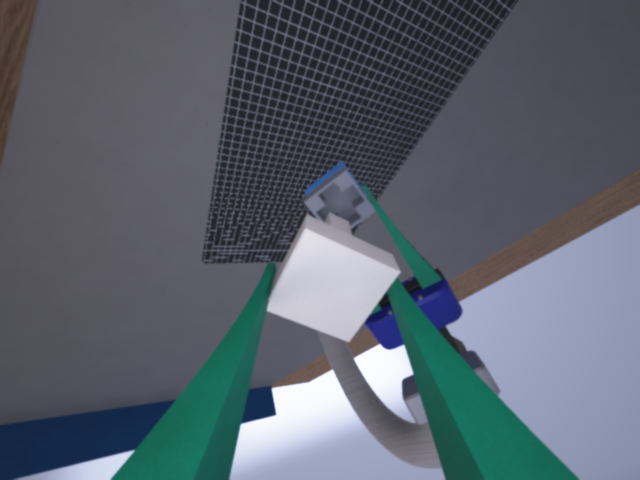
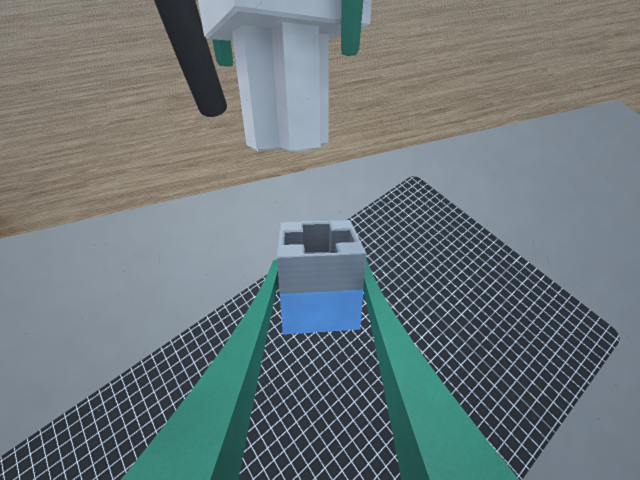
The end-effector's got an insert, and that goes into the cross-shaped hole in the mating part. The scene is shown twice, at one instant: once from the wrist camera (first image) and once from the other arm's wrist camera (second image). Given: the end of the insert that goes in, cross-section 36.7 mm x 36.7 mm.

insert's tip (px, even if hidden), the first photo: [326, 238]
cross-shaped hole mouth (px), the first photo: [340, 207]
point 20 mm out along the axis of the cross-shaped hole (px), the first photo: [341, 214]
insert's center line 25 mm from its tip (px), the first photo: [327, 255]
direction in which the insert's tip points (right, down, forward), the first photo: [0.00, -0.43, 0.90]
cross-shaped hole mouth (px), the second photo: [318, 235]
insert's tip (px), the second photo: [288, 145]
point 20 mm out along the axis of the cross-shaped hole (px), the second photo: [318, 202]
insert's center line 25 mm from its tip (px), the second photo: [284, 86]
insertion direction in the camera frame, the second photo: [0.00, 0.90, 0.44]
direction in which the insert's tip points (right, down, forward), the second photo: [0.01, 0.89, 0.46]
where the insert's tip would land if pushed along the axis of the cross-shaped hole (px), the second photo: [292, 235]
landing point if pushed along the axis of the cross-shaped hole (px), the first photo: [325, 215]
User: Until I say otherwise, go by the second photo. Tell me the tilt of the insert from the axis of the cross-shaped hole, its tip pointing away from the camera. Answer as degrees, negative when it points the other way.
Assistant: 1.3
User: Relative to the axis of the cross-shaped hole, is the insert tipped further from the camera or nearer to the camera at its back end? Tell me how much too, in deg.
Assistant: nearer, 1.3°
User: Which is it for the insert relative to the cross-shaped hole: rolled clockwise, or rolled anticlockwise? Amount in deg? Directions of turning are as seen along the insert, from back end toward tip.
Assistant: anticlockwise, 25.2°
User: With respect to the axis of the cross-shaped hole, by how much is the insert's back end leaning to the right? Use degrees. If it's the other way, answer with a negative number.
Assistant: -0.8
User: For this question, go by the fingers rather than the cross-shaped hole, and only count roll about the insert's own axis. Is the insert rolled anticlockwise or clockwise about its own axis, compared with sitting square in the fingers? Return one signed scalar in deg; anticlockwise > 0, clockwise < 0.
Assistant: -29.2
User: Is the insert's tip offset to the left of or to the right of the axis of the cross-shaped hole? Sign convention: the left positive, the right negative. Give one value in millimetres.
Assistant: 15
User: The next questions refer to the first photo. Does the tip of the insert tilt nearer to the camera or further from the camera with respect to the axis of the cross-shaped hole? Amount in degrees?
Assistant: nearer, 1.5°
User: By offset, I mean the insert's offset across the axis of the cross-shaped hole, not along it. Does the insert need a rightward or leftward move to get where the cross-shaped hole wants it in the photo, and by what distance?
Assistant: Rightward, 13 mm
